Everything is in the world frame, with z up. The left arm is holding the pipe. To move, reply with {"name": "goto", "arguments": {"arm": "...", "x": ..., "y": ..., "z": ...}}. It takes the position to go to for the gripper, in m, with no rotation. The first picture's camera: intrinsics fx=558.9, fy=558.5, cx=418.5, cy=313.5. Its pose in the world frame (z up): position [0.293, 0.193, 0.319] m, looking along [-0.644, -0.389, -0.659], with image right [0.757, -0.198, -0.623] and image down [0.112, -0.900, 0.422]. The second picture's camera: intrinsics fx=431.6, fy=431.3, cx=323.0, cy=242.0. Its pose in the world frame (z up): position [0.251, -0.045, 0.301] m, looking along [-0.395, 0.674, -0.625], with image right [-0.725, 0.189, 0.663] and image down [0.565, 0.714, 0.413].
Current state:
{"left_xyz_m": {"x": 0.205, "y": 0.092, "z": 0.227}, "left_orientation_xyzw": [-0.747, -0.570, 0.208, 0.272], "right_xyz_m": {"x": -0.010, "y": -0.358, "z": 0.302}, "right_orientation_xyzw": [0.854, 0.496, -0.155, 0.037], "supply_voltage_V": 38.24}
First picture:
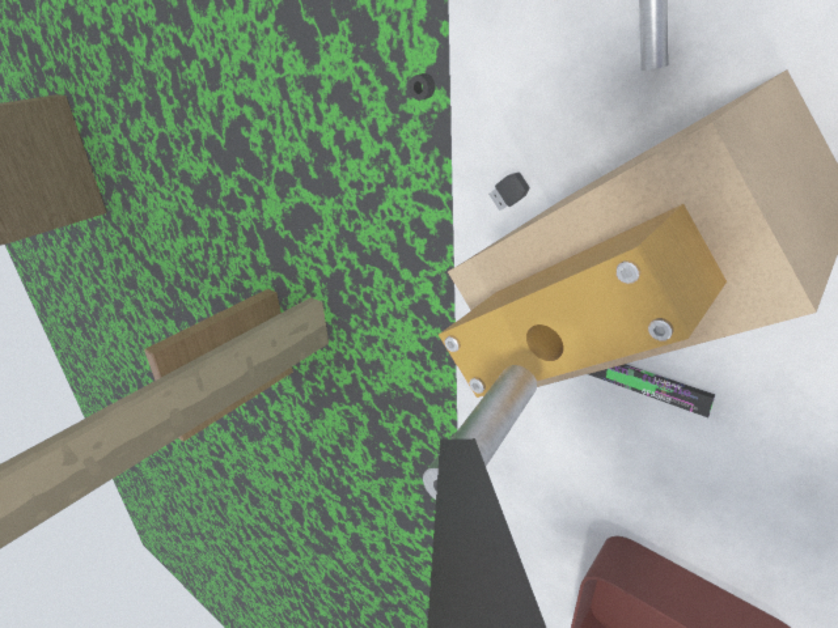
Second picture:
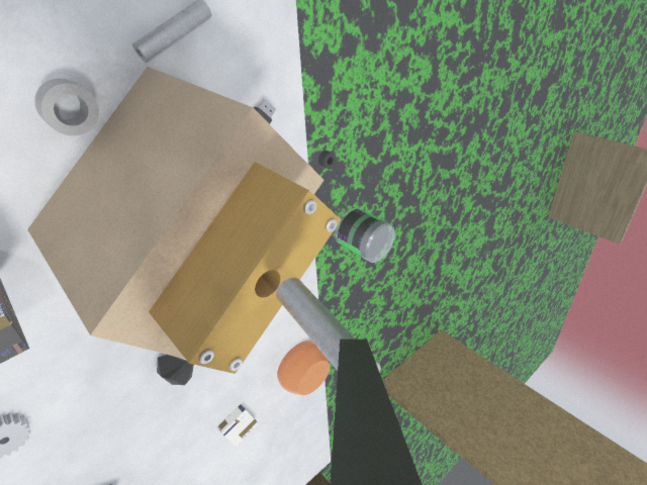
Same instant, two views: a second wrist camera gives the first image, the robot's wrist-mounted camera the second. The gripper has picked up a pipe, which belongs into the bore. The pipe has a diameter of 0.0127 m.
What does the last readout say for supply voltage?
38.24 V
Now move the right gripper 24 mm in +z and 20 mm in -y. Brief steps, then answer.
Now at {"x": -0.010, "y": -0.358, "z": 0.302}
Move by {"x": 0.000, "y": -0.020, "z": 0.024}
x: -0.010 + 0.000 = -0.010
y: -0.358 - 0.020 = -0.378
z: 0.302 + 0.024 = 0.326
Answer: {"name": "goto", "arguments": {"arm": "right", "x": -0.010, "y": -0.378, "z": 0.326}}
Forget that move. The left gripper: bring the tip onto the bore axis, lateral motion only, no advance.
{"name": "goto", "arguments": {"arm": "left", "x": 0.207, "y": 0.099, "z": 0.227}}
